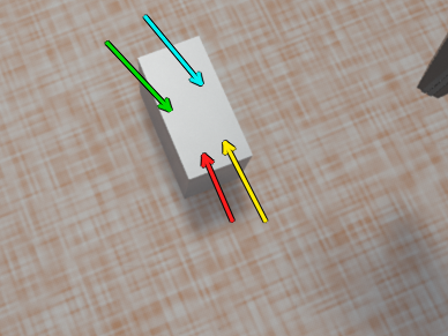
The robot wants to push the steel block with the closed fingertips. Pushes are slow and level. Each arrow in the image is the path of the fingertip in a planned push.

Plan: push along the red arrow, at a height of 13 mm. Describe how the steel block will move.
It slides along with almost no turn.

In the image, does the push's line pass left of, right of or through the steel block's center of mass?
Through it

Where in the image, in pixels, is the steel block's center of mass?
[191, 121]

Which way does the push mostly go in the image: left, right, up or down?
up

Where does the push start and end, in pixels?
From [232, 220] to [203, 155]
